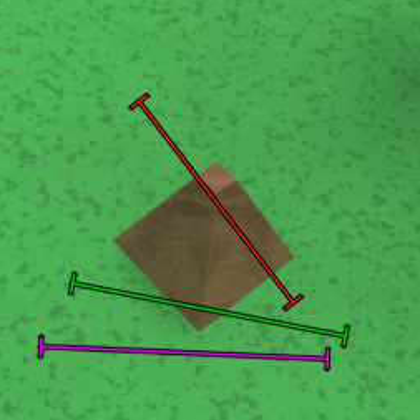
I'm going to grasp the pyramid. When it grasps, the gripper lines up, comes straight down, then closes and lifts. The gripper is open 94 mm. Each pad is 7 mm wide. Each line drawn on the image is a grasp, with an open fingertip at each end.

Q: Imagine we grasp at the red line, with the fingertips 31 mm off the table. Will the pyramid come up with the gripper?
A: Yes.
